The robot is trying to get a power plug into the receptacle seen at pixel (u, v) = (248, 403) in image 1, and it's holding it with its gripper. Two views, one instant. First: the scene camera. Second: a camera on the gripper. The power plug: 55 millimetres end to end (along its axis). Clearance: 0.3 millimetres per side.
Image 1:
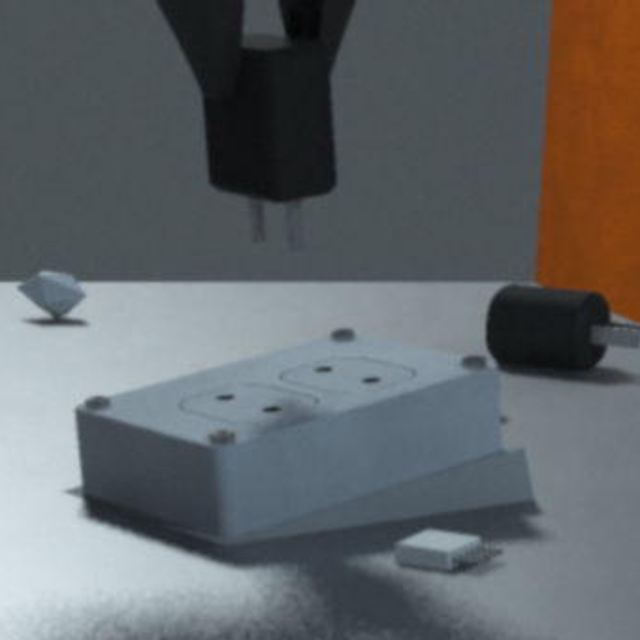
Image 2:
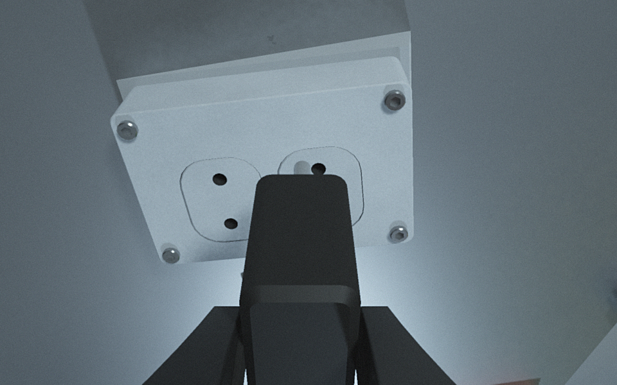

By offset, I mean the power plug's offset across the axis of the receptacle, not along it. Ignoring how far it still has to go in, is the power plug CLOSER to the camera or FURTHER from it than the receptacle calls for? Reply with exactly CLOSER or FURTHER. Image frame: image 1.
FURTHER
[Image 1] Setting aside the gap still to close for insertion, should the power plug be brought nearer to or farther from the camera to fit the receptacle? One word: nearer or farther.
nearer
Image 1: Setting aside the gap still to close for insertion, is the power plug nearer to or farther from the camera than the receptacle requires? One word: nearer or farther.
farther
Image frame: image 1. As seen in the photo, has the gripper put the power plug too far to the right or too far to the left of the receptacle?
It has put it too far to the right.
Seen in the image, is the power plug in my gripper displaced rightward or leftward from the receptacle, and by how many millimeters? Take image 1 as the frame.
Rightward, 10.6 mm
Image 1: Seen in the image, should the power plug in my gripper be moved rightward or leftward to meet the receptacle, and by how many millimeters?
Leftward, 10.6 mm
